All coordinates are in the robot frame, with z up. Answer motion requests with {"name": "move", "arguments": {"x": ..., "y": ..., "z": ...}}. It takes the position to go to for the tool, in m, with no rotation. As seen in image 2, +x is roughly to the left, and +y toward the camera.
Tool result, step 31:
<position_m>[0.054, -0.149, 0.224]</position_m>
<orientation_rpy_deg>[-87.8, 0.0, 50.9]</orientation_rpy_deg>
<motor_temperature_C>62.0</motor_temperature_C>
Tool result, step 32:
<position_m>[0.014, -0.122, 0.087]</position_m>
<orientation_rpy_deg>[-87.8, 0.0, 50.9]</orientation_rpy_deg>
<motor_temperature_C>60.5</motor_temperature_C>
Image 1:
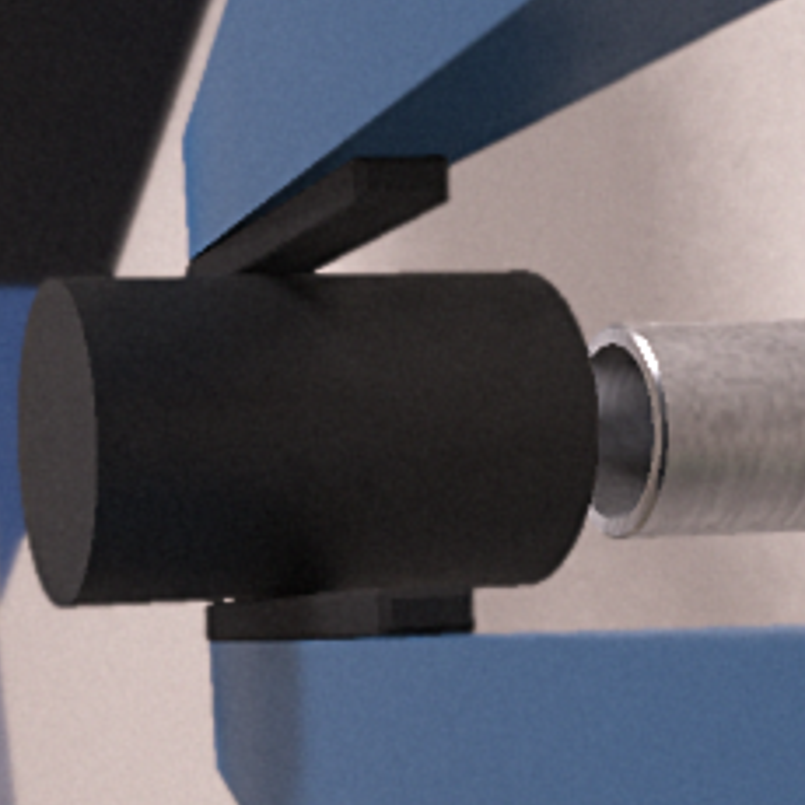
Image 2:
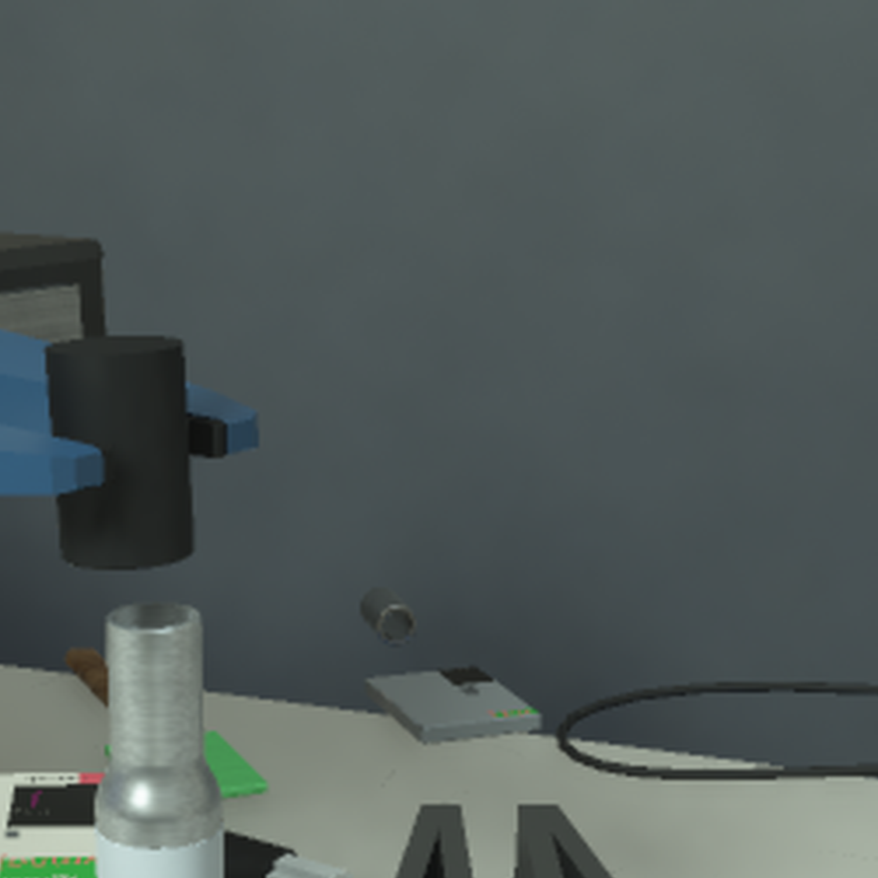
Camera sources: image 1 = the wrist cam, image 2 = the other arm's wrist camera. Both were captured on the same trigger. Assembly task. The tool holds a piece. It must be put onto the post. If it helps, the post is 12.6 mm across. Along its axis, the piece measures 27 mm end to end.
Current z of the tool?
0.087 m
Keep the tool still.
{"name": "move", "arguments": {"x": 0.014, "y": -0.122, "z": 0.087}}
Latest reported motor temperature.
60.5 C
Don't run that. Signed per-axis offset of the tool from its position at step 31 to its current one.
[-0.040, 0.027, -0.137]
